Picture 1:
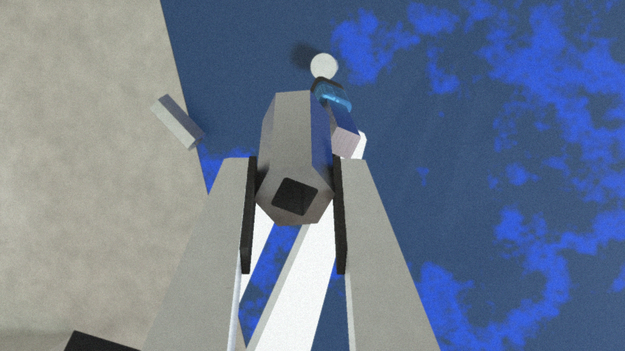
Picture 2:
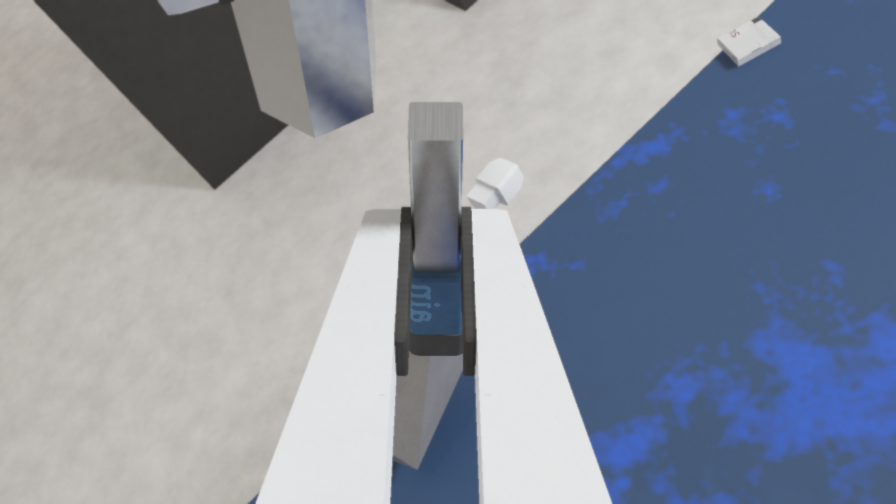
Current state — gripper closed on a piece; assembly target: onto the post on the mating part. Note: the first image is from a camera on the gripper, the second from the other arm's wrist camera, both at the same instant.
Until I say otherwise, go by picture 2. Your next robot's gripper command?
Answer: Swing the piece's back end 12° away from the viewer, pivoting on its leading end. Shift the piece 19.4 mm to the right and 5.3 mm toward the viewer. Then guide it straight on.
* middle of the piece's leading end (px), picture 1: (295,117)
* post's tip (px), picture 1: (343,143)
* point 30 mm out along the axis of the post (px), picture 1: (356,176)
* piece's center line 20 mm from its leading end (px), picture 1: (295,148)
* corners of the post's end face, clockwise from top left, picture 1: (337,126), (361,136), (349,160), (325,150)
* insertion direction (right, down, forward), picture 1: [-0.07, -0.38, 0.92]
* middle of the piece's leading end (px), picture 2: (319,86)
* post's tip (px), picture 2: (435,120)
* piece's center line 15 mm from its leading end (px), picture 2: (310,26)
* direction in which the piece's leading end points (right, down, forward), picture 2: [-0.03, 0.45, 0.90]
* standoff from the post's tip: 4.9 mm
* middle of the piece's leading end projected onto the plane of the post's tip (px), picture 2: (323,107)
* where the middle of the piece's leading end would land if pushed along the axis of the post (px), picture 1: (295,112)
